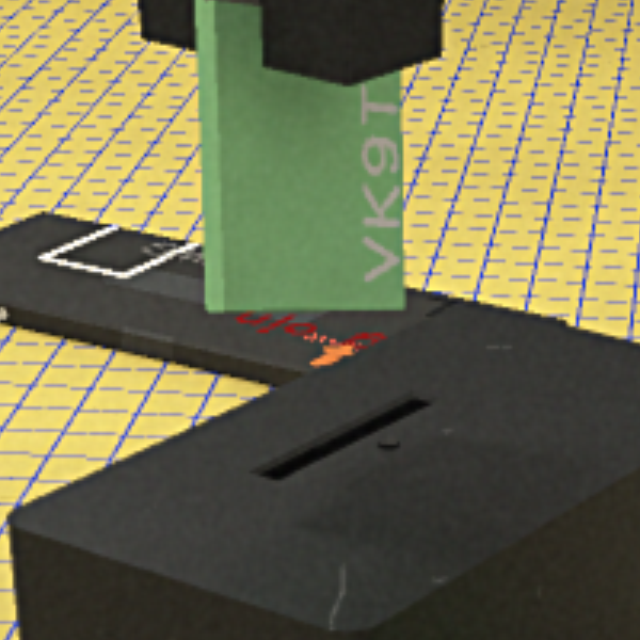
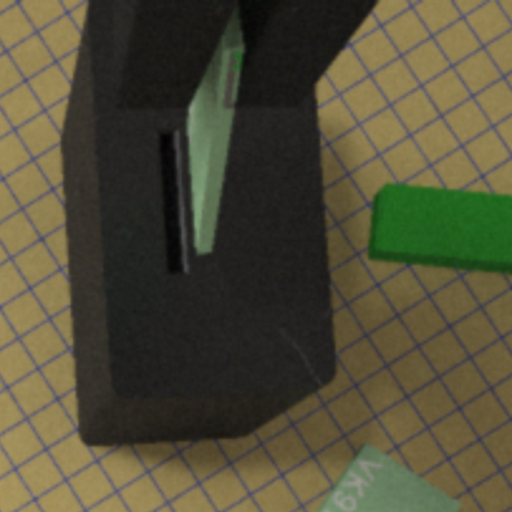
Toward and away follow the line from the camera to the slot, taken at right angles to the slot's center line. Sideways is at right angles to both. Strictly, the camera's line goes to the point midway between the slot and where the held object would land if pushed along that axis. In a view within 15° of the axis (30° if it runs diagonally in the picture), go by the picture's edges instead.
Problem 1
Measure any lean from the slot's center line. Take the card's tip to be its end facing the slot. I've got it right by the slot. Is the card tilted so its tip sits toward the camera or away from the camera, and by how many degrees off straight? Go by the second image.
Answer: Tip toward the camera, 7°
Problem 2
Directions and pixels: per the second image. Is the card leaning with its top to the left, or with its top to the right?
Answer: Top to the left
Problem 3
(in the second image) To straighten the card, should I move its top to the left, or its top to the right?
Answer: Top to the right
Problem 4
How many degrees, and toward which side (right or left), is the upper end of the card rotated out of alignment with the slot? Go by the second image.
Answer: 17° to the left
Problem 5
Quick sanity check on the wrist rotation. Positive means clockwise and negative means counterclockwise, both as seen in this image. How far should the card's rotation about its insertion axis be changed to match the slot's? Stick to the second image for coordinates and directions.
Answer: -3°
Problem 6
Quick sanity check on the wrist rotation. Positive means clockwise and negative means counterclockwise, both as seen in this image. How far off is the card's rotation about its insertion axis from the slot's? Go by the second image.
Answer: 3°
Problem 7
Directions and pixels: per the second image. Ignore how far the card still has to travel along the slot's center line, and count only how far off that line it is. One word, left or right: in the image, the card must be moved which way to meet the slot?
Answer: left
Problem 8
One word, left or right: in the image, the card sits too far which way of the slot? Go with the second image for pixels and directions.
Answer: right
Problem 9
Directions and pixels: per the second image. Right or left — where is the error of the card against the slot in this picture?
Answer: Right
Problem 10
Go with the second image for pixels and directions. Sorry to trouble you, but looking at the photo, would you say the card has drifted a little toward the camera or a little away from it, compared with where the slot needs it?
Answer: toward
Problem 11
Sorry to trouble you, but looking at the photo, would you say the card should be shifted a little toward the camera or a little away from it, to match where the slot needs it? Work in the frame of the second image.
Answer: away
